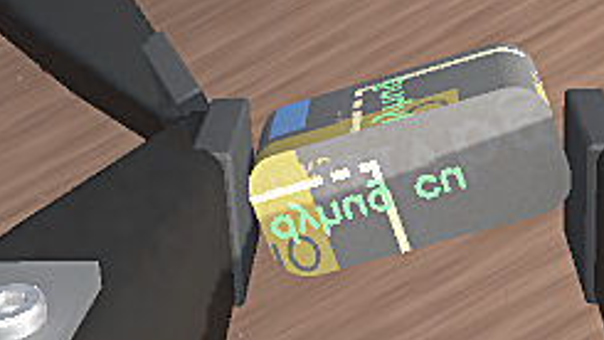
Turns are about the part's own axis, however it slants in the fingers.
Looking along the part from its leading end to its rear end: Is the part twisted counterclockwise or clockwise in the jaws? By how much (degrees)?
16° clockwise

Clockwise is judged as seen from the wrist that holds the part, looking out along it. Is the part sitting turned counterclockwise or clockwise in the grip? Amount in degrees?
16° counterclockwise

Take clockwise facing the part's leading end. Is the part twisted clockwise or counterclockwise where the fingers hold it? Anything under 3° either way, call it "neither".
Clockwise

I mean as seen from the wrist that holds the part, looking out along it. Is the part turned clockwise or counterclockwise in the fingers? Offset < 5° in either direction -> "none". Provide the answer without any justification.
Counterclockwise
